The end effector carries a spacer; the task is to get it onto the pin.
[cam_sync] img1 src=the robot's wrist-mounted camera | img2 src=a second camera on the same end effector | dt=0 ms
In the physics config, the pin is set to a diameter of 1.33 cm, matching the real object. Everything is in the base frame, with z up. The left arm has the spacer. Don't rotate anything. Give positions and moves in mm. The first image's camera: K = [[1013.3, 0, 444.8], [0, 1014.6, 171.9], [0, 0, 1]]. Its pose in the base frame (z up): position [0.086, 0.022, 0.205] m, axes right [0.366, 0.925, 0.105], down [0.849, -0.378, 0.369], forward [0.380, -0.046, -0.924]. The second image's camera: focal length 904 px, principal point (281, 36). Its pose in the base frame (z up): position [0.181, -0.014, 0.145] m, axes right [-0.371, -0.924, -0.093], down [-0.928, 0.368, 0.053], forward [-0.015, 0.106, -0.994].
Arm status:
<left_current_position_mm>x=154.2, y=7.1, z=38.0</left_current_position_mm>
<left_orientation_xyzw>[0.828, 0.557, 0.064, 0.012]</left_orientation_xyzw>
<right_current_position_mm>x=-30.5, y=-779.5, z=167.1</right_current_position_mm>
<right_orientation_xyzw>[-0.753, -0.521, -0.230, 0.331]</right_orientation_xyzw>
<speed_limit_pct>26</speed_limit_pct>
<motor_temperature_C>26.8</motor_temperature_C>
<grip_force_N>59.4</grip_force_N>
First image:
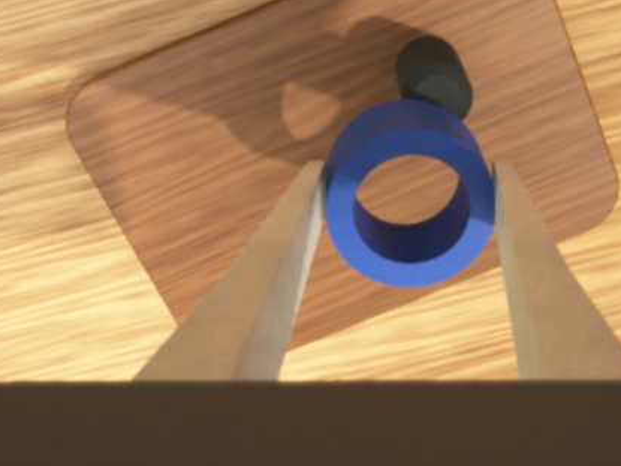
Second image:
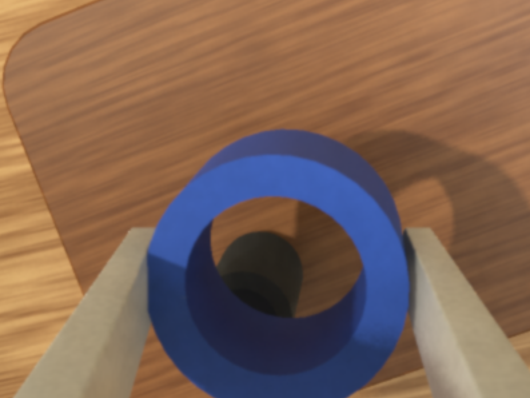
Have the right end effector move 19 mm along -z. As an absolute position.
x=-30.5, y=-779.5, z=148.1
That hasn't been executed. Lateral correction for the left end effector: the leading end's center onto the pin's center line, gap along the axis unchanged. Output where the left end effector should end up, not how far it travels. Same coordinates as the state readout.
x=144.9, y=17.8, z=38.0
